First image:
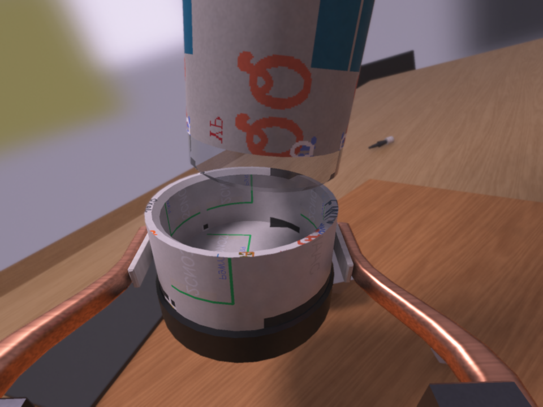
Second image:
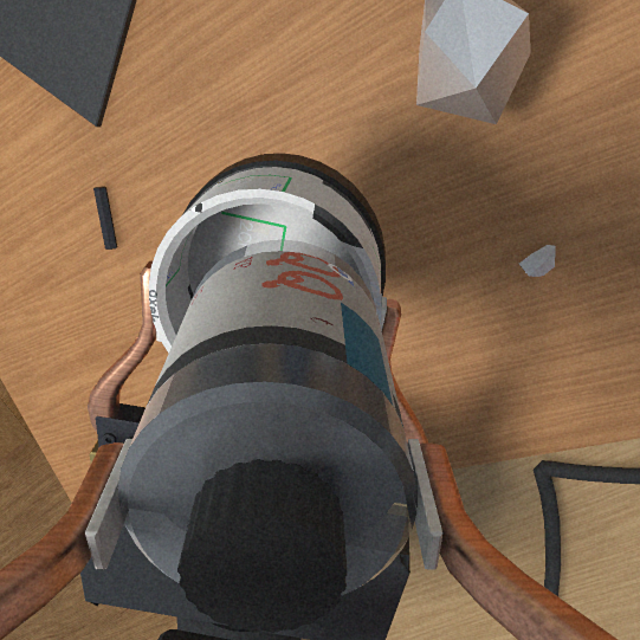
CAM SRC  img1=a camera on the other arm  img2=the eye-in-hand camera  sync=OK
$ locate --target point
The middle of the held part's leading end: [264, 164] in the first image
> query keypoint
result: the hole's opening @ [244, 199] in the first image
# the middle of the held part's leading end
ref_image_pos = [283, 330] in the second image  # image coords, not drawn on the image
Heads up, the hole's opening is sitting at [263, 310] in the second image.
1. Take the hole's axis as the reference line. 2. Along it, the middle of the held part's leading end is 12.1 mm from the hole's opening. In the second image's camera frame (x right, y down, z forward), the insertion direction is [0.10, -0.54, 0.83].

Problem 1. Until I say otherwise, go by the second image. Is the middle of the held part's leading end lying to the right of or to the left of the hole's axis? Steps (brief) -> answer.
Leading end at [283, 330], hole at [263, 310]
Gap along the axis ≈ 12.1 mm
Pushed straight in, it lands at [289, 311]
Its miss has a component of 24.6 px right
Scale that way ≈ 3.74 px/mm
Offset = 24.6 / 3.74 = 6.6 mm
=> Right

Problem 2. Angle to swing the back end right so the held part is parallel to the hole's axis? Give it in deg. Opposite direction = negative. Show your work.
Leading end at [283, 330]
50 mm back along its center line: [273, 449]
If it were straight, that would be at [248, 448]
The difference has a component of 24.2 px right
At about 5.51 px/mm, that's 24.2 / 5.51 = 4.4 mm
Its back end leans asin(4.4 / 50) = 5° that way, so its leading end points left
=> -5

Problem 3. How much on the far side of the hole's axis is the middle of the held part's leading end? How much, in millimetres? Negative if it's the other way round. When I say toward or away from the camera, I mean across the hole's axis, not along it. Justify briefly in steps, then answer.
The second image: leading end at [283, 330], hole at [263, 310]
The first image: leading end at [264, 164], hole at [244, 199]
Let g be the gap along the axis, d the offset away from the second image's camera, and s the offset to the right in the second image
s ≈ 6.6 mm
In the second image it looks 2.6 mm out along the axis: 0.43 g + 0.9 d - 0.04 s = 2.6
In the first image it looks 11.0 mm out along the axis: 0.89 g - 0.43 d - 0.12 s = 11.0
Solving: g = 12.0 mm, d = -2.6 mm
=> -2.6

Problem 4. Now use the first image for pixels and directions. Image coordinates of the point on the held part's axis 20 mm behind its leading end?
[269, 99]

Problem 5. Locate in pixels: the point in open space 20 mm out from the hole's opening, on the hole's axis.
[241, 141]

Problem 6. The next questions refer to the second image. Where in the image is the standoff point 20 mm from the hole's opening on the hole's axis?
[250, 344]

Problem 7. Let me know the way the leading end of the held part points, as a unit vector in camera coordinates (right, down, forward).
[0.01, -0.55, 0.84]

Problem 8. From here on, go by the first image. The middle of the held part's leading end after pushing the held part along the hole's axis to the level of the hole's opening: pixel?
[264, 197]
